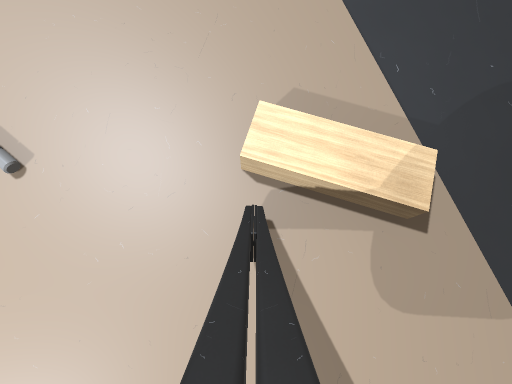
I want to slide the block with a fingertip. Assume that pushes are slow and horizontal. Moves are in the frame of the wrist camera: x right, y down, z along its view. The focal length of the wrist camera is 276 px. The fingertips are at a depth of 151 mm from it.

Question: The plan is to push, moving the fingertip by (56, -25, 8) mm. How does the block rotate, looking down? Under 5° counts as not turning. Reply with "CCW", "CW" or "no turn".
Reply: CCW
